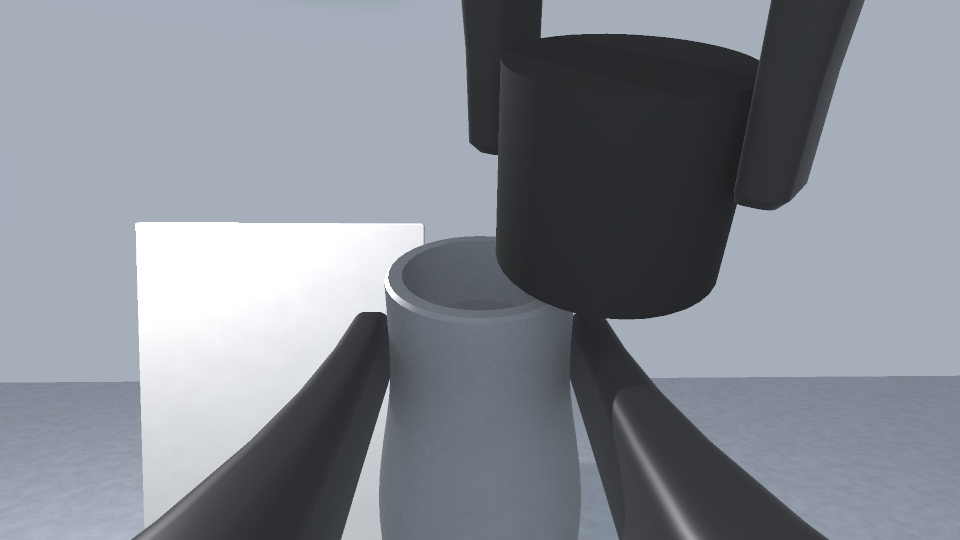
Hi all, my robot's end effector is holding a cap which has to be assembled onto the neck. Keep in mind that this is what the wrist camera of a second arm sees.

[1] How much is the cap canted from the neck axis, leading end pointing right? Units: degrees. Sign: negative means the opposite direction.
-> -1
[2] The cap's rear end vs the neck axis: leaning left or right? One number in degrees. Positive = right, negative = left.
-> 1
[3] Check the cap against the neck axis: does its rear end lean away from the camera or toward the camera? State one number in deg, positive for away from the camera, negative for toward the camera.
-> -6
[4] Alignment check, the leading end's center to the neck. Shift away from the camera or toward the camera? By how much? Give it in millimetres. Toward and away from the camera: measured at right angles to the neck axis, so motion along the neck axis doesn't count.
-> 2.3 mm toward
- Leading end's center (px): (603, 255)
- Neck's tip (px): (480, 271)
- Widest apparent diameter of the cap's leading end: 223 px
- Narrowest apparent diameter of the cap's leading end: 111 px
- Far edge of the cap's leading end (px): (598, 207)
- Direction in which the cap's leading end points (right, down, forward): [-0.01, 0.84, 0.54]
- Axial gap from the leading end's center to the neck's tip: 2.9 mm
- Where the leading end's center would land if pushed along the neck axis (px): (602, 271)
